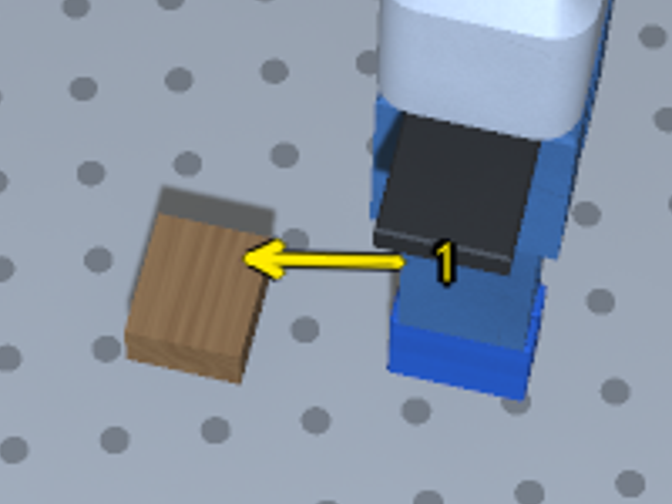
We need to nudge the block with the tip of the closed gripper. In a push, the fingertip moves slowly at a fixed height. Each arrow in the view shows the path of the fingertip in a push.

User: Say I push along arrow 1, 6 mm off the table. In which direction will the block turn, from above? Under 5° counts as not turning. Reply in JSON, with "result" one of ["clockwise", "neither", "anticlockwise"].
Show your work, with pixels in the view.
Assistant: The push goes from [398, 262] to [251, 258].
In the view, it goes mostly left.
The center of mass is at [199, 299].
The push's line passes above the center of mass.
Pushing left, above the center of mass, turns it counterclockwise.
Answer: {"result": "anticlockwise"}
